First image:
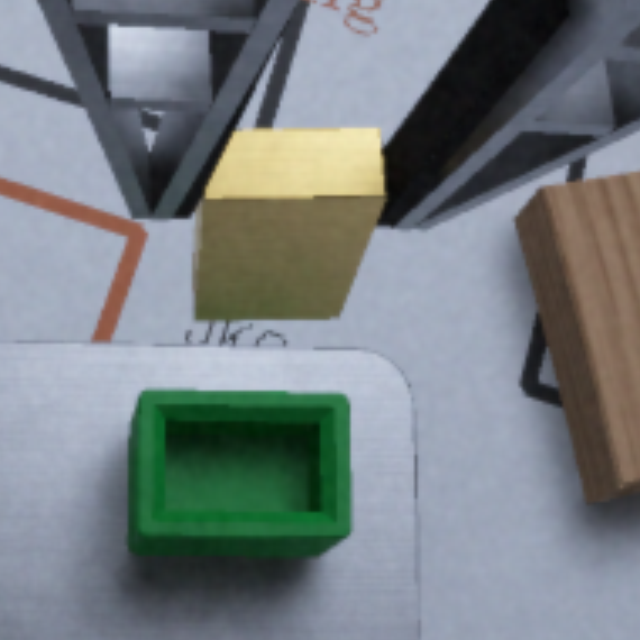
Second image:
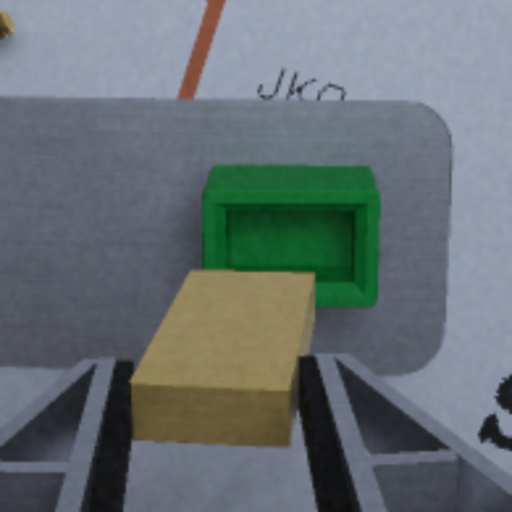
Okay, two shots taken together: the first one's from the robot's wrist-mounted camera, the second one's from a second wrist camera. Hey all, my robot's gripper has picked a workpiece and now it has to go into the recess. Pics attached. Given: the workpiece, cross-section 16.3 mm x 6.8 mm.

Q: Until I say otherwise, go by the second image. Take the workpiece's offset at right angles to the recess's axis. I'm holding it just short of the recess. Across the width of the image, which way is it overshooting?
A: To the left.
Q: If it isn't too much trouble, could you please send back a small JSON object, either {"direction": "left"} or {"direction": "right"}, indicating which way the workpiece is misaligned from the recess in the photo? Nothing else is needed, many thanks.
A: {"direction": "left"}
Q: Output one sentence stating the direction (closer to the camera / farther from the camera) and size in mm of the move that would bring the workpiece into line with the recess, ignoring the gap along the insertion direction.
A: Move it 9.3 mm farther from the camera.
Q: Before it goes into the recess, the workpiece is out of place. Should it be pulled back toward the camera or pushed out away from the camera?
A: Pushed out
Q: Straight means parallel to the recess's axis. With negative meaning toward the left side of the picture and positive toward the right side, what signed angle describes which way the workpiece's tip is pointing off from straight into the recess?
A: +5°
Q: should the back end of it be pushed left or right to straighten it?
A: right
